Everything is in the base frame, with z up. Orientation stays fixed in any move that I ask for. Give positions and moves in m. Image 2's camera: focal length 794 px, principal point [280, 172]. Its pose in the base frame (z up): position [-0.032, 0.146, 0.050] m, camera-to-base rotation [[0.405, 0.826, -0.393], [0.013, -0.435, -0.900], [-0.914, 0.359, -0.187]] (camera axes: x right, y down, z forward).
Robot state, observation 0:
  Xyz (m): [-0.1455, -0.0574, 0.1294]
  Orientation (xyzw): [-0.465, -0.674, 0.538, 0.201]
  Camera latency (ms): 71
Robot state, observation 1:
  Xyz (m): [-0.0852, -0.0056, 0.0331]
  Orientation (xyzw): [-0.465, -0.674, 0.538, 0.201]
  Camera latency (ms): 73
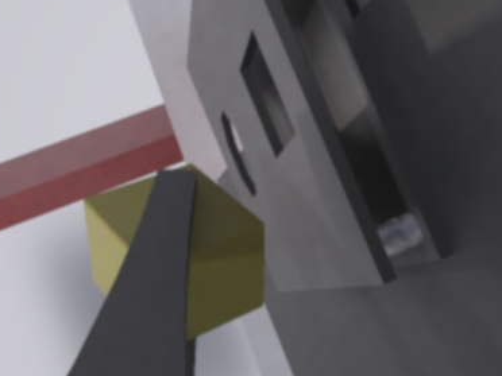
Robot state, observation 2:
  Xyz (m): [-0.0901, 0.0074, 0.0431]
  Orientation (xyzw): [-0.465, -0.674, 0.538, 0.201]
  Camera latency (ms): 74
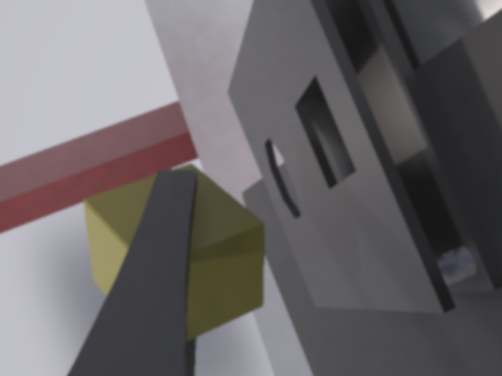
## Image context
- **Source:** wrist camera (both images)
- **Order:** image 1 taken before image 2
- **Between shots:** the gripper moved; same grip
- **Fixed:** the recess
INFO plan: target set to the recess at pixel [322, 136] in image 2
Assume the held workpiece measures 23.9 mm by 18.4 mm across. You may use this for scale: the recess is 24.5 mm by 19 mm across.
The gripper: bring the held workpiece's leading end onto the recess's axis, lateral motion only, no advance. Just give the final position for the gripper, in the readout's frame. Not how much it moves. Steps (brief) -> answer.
Now at [-0.0901, 0.0074, 0.0431]
Move by [-0.0106, 0.0016, 0.0000]
x: -0.0901 - 0.0106 = -0.1007
y: 0.0074 + 0.0016 = 0.0090
z: 0.0431 + 0.0000 = 0.0431
Answer: [-0.1007, 0.0090, 0.0431]
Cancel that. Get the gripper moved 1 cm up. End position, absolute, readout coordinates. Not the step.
[-0.0901, 0.0074, 0.0531]
